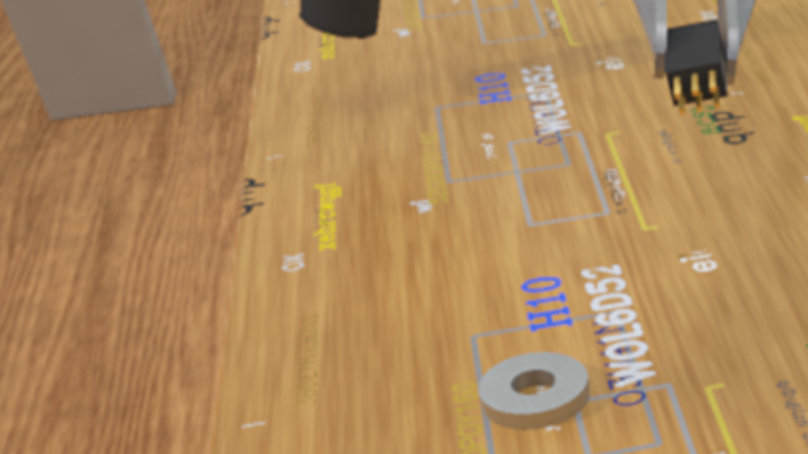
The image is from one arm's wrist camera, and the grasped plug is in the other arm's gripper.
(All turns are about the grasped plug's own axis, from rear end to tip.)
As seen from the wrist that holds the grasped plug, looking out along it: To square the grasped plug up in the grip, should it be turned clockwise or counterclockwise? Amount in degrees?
17° counterclockwise
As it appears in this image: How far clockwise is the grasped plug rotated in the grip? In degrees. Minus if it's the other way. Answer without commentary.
-17
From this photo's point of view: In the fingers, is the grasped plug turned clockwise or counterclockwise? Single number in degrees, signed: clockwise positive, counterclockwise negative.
-17
